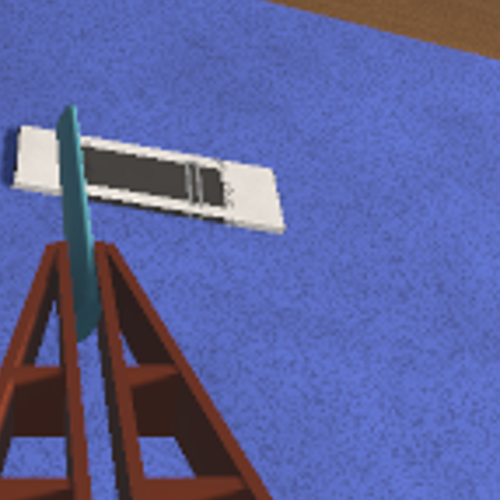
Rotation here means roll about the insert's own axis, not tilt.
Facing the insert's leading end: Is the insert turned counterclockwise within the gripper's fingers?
Yes
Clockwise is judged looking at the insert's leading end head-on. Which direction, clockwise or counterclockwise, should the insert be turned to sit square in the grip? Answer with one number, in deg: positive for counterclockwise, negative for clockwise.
-19
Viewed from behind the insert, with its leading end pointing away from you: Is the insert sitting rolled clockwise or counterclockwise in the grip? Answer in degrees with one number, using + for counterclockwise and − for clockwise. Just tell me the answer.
-19
